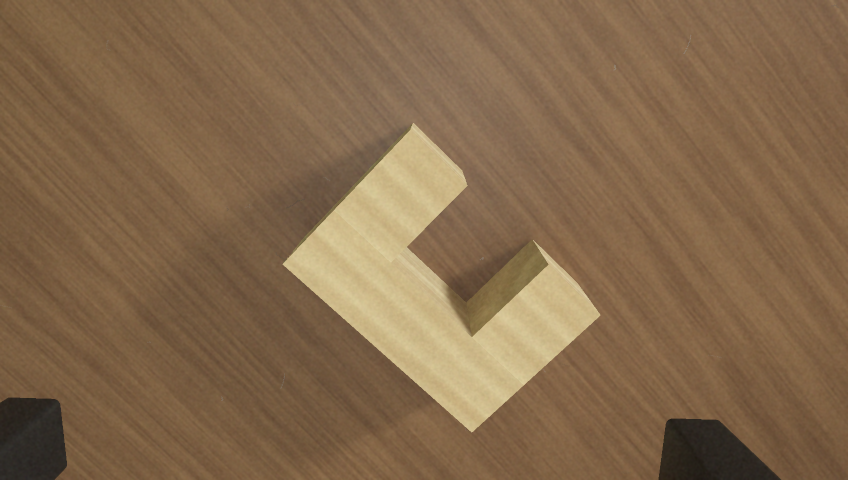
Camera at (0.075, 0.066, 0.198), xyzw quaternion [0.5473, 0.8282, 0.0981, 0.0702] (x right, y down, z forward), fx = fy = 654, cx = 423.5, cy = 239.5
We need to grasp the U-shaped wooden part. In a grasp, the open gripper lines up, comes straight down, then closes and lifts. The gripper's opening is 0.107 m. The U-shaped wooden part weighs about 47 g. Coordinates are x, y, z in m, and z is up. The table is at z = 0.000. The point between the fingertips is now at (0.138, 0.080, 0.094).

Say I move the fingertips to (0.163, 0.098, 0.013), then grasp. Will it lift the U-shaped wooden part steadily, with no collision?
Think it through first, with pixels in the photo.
Open fingertips: (237, 385) and (582, 396)
Their height above the table: 0.013 m
Way in: clear.
The fingers overlap it by 0.016 m from their tips.
They meet a corner or a slope.
That's too steep for friction to hold.
Answer: No

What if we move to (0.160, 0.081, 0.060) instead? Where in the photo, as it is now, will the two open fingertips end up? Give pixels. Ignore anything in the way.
(120, 438) and (573, 452)

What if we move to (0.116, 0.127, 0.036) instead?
(375, 315) and (782, 328)

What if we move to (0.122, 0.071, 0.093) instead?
(38, 338) and (654, 357)

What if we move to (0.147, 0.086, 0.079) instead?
(116, 443) and (639, 459)

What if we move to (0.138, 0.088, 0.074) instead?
(152, 397) and (662, 413)

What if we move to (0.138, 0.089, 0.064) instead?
(173, 377) and (650, 392)
